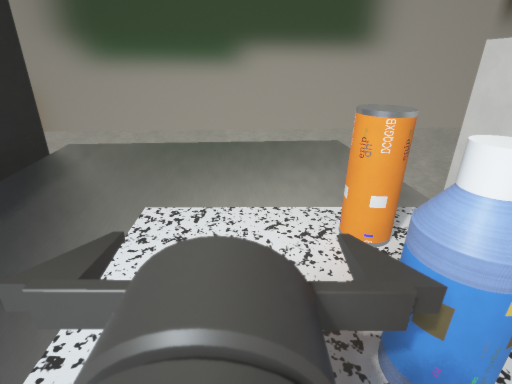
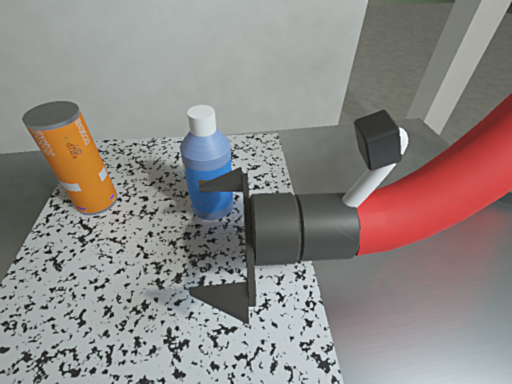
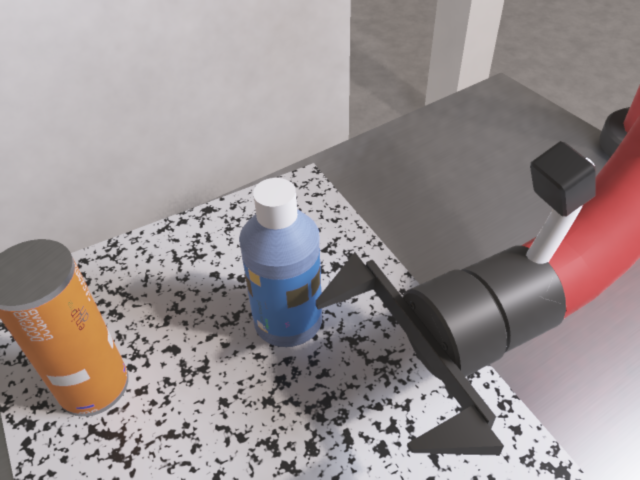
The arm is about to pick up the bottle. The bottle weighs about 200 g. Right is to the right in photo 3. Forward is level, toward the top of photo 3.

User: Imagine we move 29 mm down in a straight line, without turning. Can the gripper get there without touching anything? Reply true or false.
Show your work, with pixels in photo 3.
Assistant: Path of the gripper's tip: (358, 370) to (357, 394)
Height above the table: 92 mm to 63 mm
Nothing is in the way.
Answer: true
